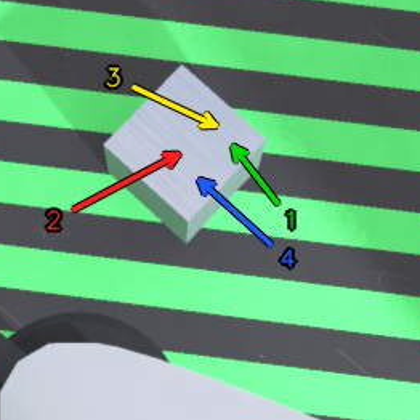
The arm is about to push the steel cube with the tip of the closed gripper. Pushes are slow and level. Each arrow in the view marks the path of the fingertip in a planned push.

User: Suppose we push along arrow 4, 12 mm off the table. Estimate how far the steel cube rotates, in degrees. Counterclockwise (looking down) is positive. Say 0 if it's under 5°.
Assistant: 0
